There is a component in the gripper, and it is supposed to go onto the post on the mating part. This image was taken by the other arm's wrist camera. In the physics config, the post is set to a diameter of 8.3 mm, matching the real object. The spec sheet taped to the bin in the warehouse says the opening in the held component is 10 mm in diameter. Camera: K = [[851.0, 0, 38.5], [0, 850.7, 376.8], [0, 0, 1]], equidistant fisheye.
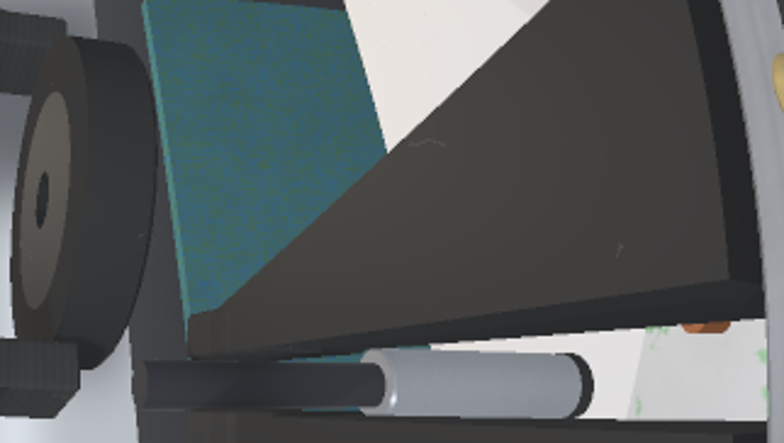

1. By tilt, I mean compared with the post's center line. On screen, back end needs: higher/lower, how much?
Lower, 3°
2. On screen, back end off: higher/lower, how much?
Higher, 3°
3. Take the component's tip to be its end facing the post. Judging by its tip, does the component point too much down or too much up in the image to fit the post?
down
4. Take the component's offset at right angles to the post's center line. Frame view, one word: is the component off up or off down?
up
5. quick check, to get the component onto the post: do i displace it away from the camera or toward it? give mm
toward the camera, 9.8 mm
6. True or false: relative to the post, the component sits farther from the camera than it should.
True
